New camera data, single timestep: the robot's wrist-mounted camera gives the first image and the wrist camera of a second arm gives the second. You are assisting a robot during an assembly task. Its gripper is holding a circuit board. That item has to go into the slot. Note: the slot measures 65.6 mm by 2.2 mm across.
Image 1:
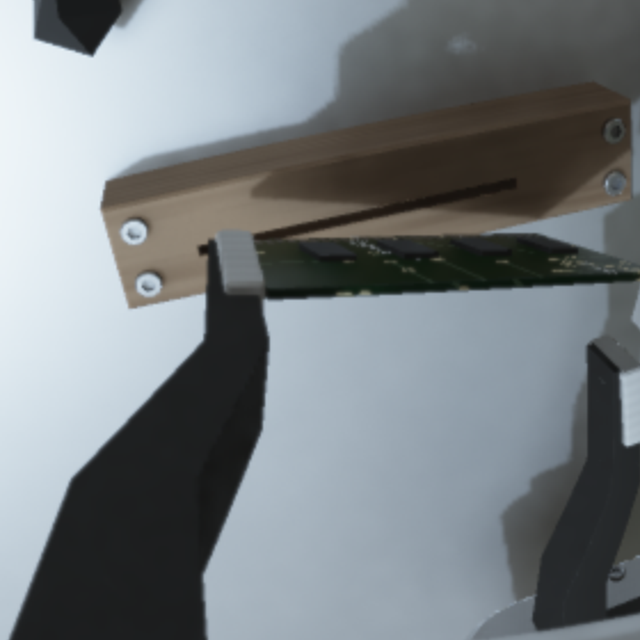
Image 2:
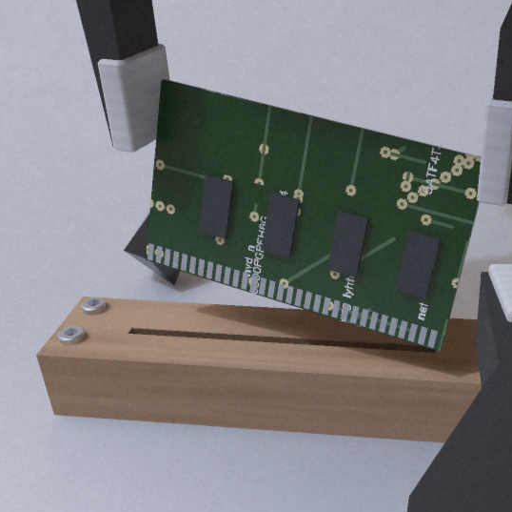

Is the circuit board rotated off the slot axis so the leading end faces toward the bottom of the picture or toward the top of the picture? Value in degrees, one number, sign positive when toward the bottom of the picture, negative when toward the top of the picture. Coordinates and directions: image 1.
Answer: +14
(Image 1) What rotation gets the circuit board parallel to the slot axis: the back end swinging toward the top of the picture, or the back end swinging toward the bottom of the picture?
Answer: down
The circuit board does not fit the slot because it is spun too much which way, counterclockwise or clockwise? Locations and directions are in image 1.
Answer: clockwise
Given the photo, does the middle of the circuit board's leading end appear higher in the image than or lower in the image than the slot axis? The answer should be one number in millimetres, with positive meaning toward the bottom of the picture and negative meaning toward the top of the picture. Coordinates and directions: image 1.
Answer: +0.7
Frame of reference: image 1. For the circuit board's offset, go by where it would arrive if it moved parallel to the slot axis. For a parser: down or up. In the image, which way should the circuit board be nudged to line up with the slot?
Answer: up
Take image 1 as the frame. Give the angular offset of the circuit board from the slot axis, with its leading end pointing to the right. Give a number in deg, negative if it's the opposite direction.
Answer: -7
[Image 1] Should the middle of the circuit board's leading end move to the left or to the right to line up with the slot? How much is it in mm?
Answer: left, 2.5 mm
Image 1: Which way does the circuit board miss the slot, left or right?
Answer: right
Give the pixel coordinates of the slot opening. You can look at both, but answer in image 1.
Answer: (363, 216)
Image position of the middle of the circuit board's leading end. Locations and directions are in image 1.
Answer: (388, 240)
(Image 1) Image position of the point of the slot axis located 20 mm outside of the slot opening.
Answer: (390, 259)
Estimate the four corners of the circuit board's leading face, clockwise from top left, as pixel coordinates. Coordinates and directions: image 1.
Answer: (221, 240), (530, 232), (529, 240), (221, 249)
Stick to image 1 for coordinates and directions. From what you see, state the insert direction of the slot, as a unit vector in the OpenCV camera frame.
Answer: [0.00, -0.43, 0.90]
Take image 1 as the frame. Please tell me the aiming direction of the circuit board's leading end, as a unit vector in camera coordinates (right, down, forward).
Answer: [-0.11, -0.21, 0.97]
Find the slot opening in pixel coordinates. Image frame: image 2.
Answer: (280, 339)
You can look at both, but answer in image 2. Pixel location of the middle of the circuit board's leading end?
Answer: (287, 302)
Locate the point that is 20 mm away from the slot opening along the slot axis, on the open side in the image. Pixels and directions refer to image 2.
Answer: (274, 256)
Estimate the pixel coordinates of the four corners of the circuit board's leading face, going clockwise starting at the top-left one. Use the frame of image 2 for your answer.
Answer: (150, 262), (154, 260), (435, 347), (434, 350)
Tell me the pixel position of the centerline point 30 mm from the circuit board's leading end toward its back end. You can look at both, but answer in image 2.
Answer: (311, 156)
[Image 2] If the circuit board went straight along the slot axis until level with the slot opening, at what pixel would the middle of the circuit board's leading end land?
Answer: (289, 343)
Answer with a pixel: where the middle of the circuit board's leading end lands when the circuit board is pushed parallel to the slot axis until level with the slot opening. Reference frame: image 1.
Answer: (375, 219)
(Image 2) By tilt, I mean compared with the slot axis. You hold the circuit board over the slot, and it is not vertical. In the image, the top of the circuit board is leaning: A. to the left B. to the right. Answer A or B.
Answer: B
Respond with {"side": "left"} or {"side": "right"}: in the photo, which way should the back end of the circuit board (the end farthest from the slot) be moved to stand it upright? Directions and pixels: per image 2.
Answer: {"side": "left"}
